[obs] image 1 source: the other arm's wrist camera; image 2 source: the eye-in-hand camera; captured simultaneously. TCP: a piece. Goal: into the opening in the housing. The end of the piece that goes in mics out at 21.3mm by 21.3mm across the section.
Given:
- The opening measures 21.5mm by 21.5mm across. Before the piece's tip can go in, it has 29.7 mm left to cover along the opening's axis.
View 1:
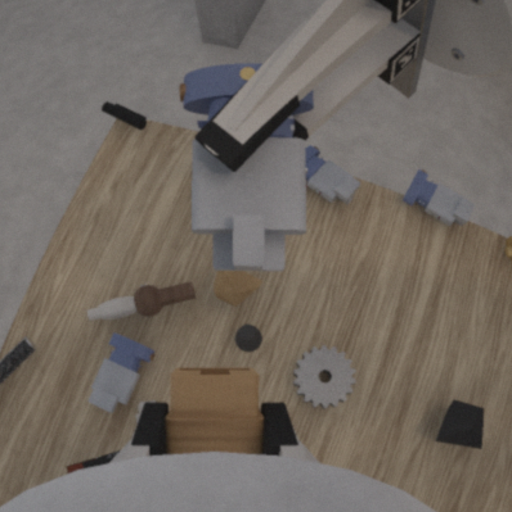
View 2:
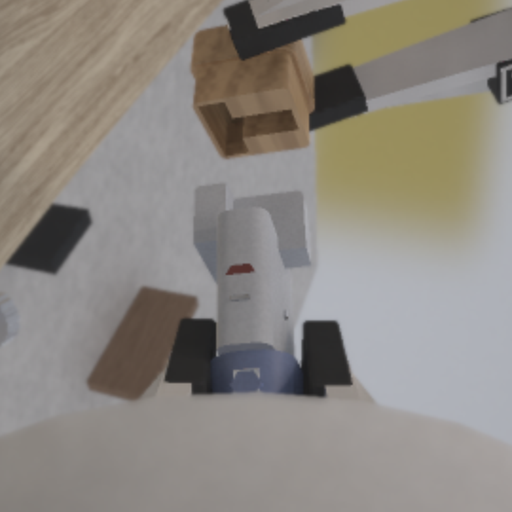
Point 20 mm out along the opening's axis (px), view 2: [250, 193]
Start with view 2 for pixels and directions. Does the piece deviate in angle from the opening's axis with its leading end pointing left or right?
Left
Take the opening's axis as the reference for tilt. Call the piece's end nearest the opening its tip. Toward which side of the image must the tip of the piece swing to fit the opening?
Right
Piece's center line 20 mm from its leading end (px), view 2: [258, 290]
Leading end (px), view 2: [256, 205]
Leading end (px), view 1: [248, 268]
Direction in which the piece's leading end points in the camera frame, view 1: [-0.01, 0.99, 0.11]
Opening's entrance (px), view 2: [253, 126]
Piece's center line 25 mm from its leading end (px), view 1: [248, 183]
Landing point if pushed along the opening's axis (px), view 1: [248, 372]
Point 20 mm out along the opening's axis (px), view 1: [214, 303]
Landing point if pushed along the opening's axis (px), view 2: [259, 99]
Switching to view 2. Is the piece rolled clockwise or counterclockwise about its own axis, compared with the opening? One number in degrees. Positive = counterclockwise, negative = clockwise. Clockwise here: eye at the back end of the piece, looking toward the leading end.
-4.4
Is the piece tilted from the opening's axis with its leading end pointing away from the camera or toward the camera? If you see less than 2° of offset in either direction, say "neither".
neither
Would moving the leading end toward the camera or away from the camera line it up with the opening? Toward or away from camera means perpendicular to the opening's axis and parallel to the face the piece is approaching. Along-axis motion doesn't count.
Away
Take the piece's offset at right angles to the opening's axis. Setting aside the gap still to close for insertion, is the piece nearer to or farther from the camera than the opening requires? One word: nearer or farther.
nearer
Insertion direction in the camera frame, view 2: [0.04, -0.88, 0.47]
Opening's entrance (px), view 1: [214, 371]
